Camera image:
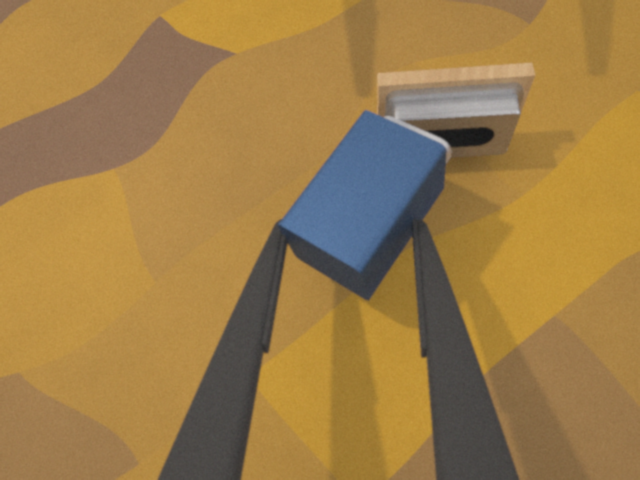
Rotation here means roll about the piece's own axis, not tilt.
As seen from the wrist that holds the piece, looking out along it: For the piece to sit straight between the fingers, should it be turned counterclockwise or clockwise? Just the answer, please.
Clockwise
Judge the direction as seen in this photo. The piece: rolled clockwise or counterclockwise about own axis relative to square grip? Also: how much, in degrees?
Counterclockwise, 5.9 degrees
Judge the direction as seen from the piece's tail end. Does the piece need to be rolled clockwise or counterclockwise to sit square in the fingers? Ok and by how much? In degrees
Clockwise, 5.9 degrees
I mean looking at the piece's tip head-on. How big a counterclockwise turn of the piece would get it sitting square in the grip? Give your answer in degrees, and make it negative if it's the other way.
5.9
